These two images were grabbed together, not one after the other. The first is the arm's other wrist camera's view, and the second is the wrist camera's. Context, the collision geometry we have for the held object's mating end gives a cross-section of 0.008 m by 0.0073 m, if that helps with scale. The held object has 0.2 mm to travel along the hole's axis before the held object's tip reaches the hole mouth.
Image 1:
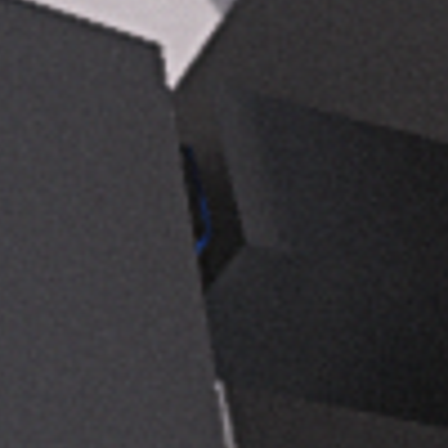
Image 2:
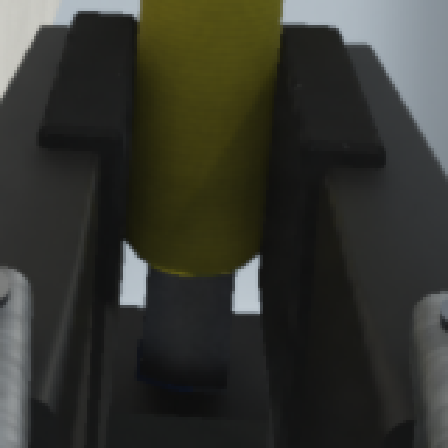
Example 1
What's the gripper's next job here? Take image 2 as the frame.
It's lined up and straight, so push it straight in.
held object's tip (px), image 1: (175, 220)
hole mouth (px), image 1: (176, 221)
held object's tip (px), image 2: (183, 359)
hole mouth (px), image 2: (181, 361)
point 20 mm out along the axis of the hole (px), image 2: (196, 146)
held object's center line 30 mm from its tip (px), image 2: (208, 32)
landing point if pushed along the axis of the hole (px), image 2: (182, 361)
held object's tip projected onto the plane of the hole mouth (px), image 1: (177, 221)
